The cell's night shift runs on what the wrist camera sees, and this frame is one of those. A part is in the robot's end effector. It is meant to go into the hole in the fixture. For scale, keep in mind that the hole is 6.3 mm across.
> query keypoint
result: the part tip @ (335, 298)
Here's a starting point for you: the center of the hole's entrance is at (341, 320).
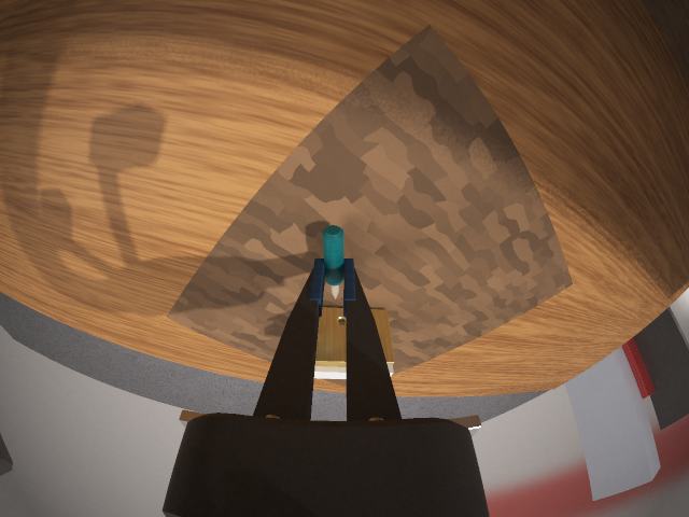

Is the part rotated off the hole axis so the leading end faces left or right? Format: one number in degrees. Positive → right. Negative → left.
6
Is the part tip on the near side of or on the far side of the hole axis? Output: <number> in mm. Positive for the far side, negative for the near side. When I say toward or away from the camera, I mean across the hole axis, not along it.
1
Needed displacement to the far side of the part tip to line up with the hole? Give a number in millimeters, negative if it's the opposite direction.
-1
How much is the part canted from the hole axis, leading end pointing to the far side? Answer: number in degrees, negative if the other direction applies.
1
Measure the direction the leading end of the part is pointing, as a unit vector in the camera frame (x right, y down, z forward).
[0.00, 0.70, 0.72]
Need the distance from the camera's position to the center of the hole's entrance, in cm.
24.2 cm
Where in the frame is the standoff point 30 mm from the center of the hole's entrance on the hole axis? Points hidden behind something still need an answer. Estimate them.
(346, 299)
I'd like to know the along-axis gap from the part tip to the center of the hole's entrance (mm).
27 mm
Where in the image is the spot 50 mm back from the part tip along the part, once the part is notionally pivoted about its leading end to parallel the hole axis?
(342, 250)
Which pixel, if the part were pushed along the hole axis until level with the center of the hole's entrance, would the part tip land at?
(332, 317)
